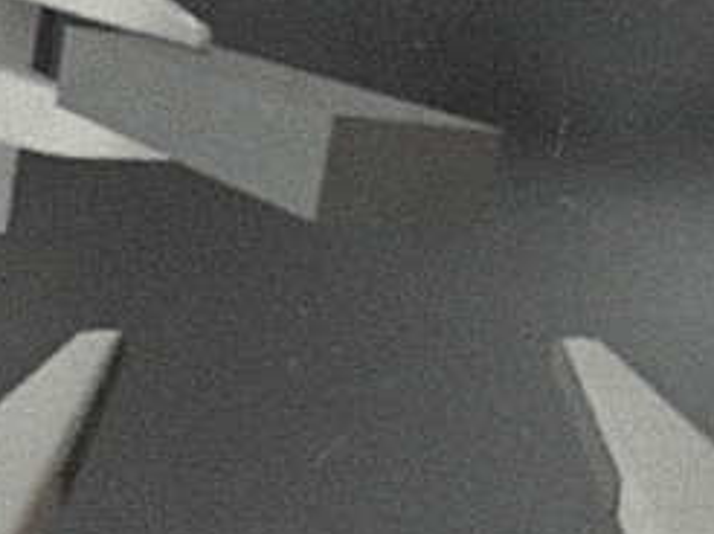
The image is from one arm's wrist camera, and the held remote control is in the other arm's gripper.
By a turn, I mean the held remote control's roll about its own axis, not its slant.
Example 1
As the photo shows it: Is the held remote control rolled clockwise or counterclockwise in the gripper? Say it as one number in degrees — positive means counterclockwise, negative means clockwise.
1.6
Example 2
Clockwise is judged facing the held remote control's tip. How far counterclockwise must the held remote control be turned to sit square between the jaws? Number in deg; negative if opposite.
-1.6
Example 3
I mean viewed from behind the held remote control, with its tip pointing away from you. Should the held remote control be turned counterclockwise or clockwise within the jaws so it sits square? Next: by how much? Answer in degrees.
1.6 degrees counterclockwise
